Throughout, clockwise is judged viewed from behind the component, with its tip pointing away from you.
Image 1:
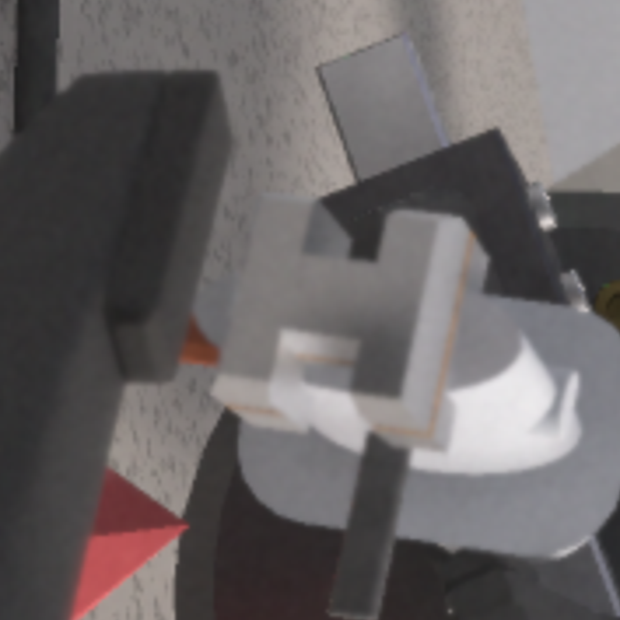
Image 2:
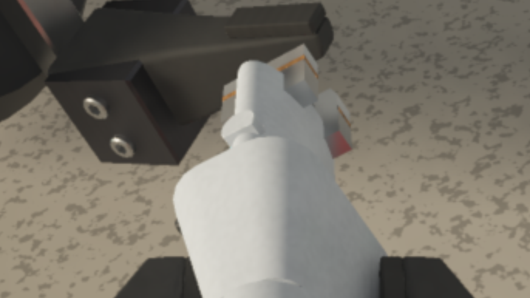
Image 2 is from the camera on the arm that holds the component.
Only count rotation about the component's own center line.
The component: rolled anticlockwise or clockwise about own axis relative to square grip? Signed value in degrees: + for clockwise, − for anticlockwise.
-31
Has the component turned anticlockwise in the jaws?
yes
